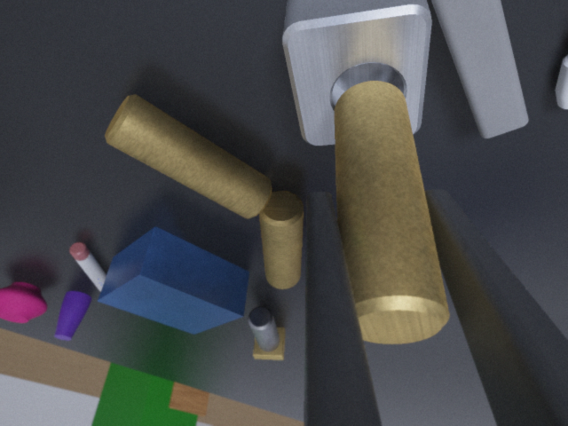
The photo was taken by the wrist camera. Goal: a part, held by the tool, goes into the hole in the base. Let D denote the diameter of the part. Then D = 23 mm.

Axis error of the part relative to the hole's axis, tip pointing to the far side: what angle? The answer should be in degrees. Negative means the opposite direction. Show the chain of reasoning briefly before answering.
Tip at (369, 107)
50 mm back along its center line: (383, 233)
If it were straight, that would be at (380, 236)
The difference has a component of 2.3 px to the near side
At about 2.15 px/mm, that's 2.3 / 2.15 = 1.1 mm
Its back end leans asin(1.1 / 50) = 1° that way, so its tip points to the far side
Answer: 1

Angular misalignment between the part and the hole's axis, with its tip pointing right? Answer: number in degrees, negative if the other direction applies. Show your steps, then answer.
Tip at (369, 107)
50 mm back along its center line: (383, 233)
If it were straight, that would be at (380, 236)
The difference has a component of 3.0 px right
At about 4.06 px/mm, that's 3.0 / 4.06 = 0.7 mm
Its back end leans asin(0.7 / 50) = 1° that way, so its tip points left
Answer: -1

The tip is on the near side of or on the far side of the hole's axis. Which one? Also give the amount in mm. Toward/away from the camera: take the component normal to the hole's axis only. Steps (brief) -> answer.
Tip at (369, 107), hole at (367, 95)
Gap along the axis ≈ 4.0 mm
Pushed straight in, it lands at (368, 99)
Its miss has a component of 4.0 px to the far side
Scale that way ≈ 2.44 px/mm
Offset = 4.0 / 2.44 = 1.6 mm
Answer: 1.6 mm to the far side

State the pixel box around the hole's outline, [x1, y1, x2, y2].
[332, 64, 404, 123]

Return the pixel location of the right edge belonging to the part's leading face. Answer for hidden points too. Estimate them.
(399, 103)

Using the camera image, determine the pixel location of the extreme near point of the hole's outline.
(365, 65)

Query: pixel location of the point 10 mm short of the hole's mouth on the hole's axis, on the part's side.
(369, 116)

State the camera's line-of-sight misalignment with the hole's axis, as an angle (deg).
38

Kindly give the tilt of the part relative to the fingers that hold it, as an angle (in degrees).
13
